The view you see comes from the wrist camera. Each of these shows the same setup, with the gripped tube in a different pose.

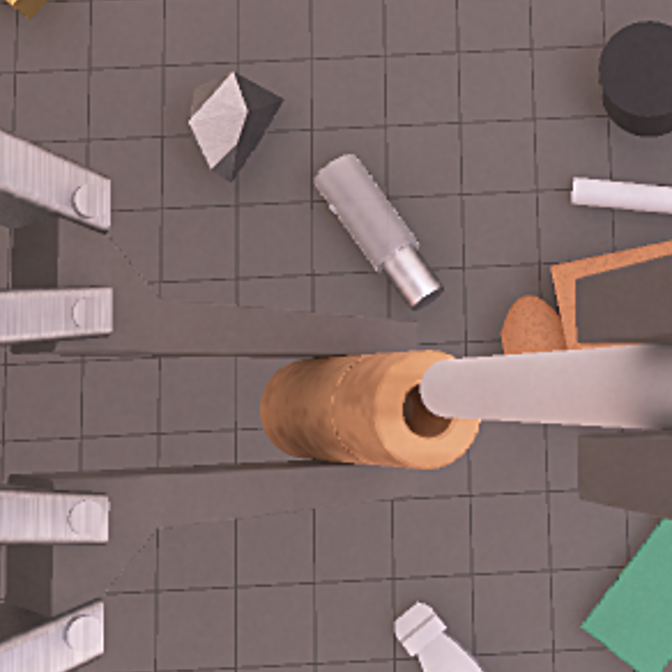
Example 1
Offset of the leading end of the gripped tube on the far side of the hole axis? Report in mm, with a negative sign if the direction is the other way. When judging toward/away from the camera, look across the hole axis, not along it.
-3.2
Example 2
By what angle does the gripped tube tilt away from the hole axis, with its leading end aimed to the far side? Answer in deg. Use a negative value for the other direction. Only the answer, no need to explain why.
10
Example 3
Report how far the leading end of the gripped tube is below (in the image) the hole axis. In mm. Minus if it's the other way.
-2.9
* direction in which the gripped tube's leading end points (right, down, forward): [-0.44, 0.05, 0.90]

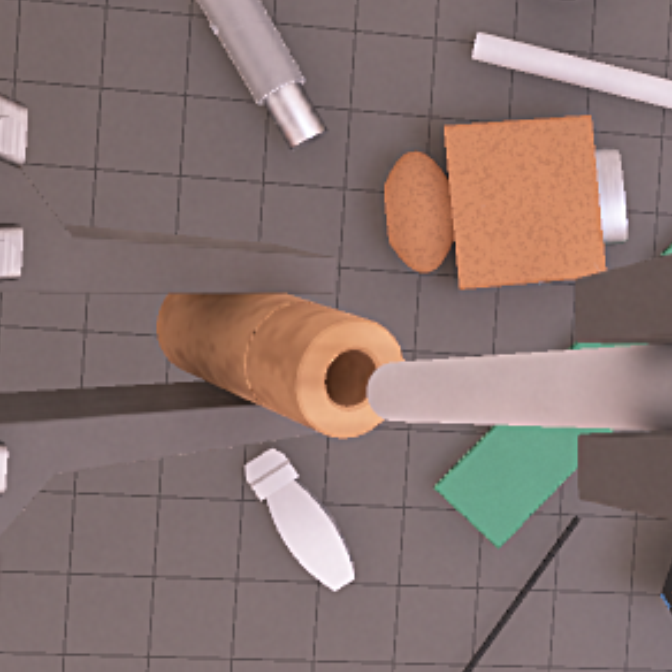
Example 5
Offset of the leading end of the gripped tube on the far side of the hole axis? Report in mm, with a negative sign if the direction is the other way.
-1.5
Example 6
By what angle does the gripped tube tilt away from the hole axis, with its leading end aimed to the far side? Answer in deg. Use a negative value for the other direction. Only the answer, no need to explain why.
15
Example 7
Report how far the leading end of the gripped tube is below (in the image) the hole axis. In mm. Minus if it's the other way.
-0.4
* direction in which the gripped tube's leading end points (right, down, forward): [-0.54, 0.06, 0.84]

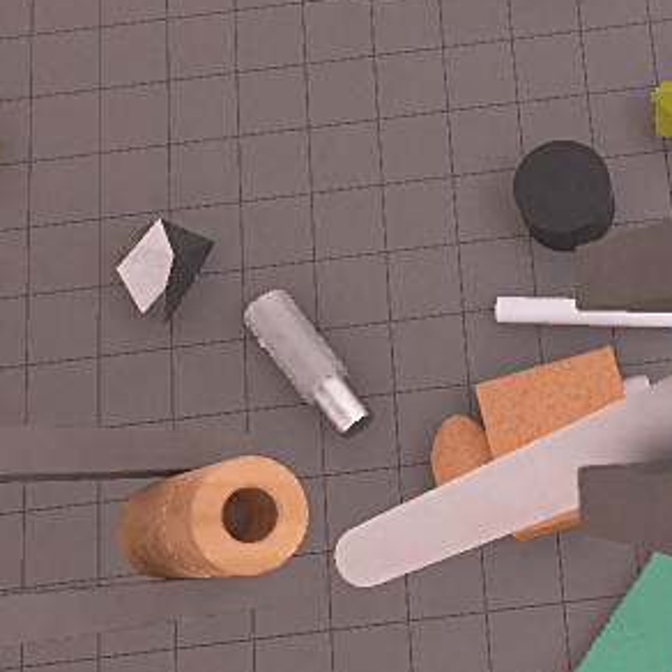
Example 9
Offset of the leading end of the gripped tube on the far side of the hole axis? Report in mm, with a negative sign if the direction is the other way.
4.4
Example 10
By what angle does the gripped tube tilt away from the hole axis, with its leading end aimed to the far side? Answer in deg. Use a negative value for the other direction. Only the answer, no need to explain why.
-3
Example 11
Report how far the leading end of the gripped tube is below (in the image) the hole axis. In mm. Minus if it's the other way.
7.4
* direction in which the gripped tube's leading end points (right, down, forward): [-0.58, 0.31, 0.75]

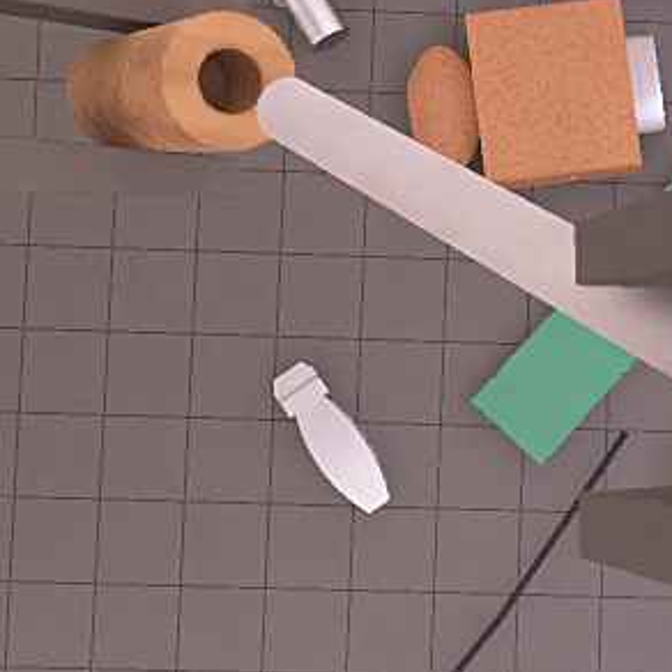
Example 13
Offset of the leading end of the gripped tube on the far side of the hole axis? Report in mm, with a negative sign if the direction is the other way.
3.1
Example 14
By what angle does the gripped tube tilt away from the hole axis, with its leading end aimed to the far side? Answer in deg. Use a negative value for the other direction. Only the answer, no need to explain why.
-7
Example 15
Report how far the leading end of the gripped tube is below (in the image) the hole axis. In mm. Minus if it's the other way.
4.0
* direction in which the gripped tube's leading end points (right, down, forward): [-0.69, -0.39, 0.61]

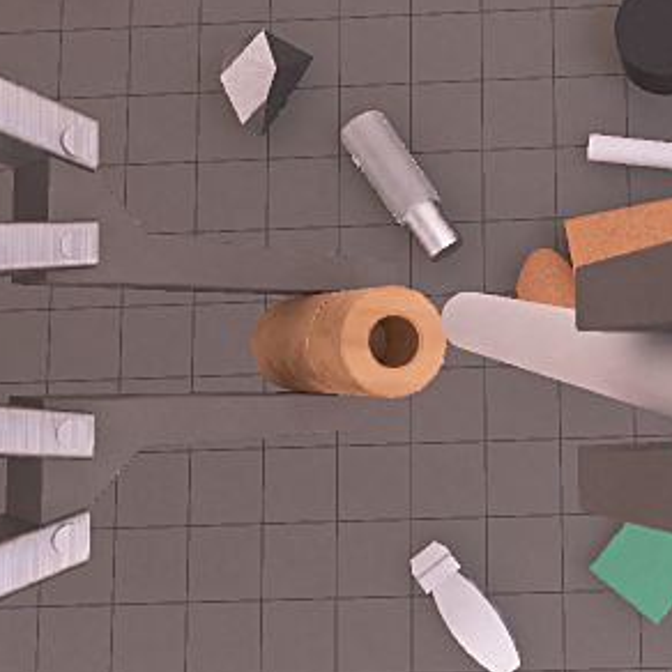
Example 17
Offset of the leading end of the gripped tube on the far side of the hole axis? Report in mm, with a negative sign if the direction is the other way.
0.1
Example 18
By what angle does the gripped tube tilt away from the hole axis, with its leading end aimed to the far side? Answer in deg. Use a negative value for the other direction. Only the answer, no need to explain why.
10
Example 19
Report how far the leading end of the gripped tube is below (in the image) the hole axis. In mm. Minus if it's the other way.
-2.6
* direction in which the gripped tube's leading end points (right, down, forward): [-0.40, -0.06, 0.91]
